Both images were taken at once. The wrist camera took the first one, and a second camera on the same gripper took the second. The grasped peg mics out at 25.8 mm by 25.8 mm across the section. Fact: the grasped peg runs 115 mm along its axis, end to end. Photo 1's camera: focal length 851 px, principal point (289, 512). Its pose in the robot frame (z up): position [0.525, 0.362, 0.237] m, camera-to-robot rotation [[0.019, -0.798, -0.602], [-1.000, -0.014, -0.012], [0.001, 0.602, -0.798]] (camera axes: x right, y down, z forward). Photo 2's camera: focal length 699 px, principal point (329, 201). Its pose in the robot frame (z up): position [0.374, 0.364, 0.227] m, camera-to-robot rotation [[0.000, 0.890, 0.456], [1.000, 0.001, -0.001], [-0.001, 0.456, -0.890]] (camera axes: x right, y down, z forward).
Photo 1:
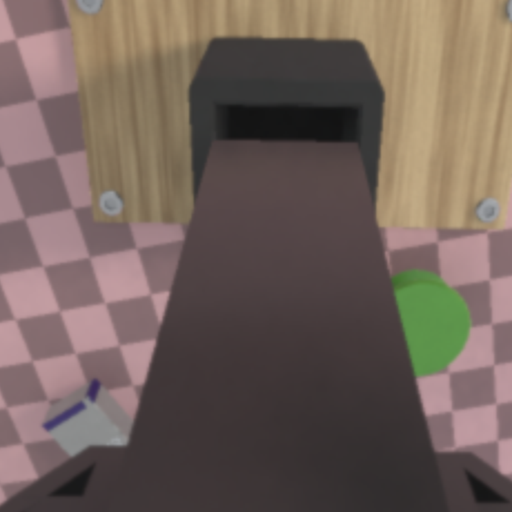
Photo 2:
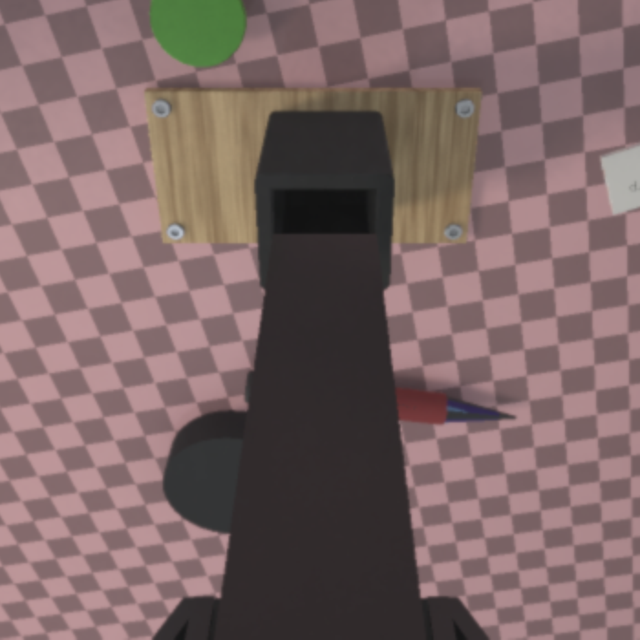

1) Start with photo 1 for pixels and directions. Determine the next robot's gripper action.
It's lined up and straight, so slide it straight in.
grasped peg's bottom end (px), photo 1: (284, 214)
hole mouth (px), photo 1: (285, 181)
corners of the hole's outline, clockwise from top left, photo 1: (214, 105), (358, 108), (349, 250), (218, 248)
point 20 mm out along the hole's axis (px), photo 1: (285, 212)
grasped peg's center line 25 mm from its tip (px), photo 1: (283, 263)
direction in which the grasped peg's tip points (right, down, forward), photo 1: [0.00, -0.60, 0.80]
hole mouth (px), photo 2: (324, 235)
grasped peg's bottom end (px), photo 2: (324, 277)
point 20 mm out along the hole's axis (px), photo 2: (324, 274)
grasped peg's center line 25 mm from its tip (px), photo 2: (324, 338)
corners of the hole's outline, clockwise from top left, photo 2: (272, 190), (376, 190), (373, 277), (276, 277)
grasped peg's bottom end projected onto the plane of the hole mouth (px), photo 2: (325, 235)
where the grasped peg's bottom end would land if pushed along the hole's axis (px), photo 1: (284, 181)
